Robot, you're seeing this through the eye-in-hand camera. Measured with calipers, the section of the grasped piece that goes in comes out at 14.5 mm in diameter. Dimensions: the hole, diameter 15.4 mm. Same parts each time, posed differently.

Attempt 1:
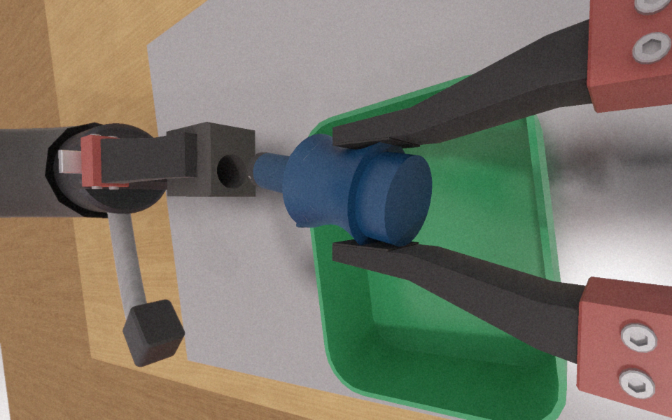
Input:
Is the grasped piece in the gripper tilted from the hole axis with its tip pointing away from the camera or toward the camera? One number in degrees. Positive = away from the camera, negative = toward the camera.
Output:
2

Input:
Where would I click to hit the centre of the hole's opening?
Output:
[232, 171]

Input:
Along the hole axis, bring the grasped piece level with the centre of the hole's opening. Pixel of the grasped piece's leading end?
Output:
[232, 171]

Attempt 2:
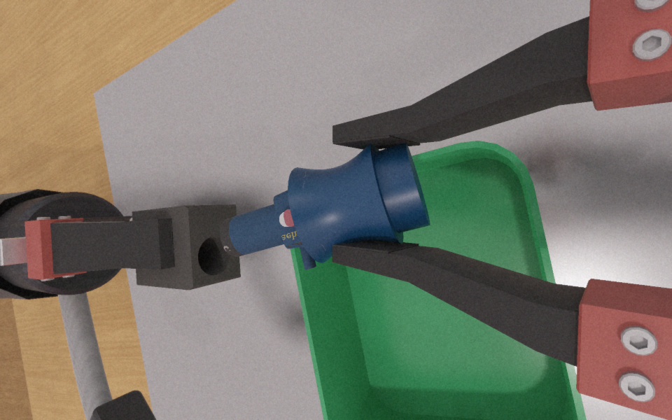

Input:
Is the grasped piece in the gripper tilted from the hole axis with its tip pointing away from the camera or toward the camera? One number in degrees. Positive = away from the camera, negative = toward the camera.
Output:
-14

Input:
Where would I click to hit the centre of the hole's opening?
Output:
[214, 255]

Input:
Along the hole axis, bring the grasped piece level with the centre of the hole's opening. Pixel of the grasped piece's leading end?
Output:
[205, 238]

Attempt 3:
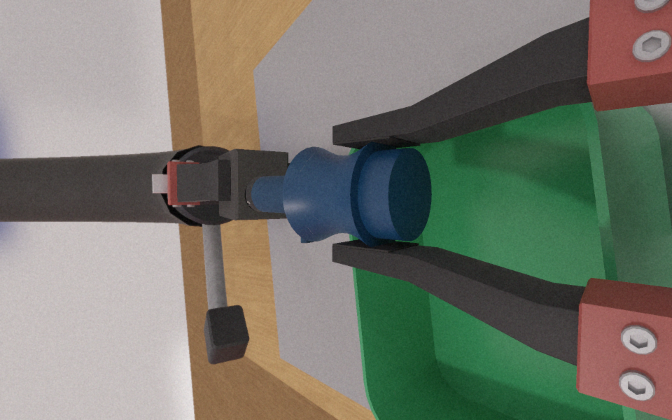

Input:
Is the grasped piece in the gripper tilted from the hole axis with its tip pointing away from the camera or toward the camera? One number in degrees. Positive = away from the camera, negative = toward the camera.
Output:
-21

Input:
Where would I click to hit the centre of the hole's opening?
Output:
[261, 195]

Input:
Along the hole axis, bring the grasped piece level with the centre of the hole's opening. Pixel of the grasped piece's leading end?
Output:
[250, 194]

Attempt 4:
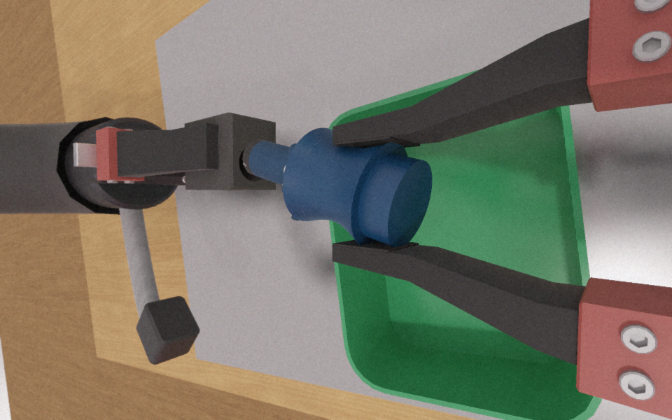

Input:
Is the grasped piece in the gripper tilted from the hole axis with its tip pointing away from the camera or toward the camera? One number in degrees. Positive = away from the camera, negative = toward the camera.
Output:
-1

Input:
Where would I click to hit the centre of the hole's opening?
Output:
[253, 163]

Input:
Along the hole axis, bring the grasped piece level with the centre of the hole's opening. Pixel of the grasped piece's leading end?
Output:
[239, 158]

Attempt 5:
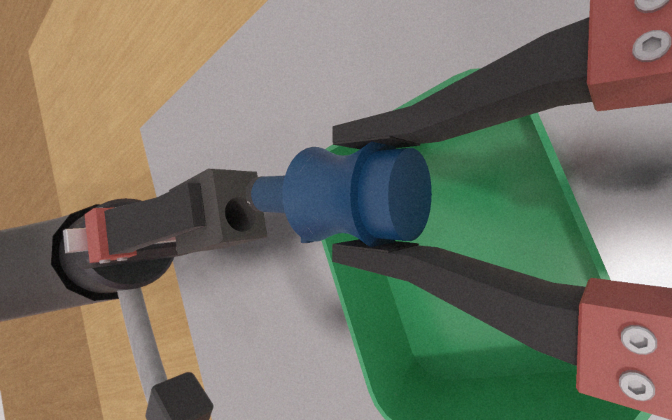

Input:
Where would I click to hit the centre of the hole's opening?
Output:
[240, 214]

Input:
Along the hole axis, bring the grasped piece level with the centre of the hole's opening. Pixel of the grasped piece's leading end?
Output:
[238, 202]
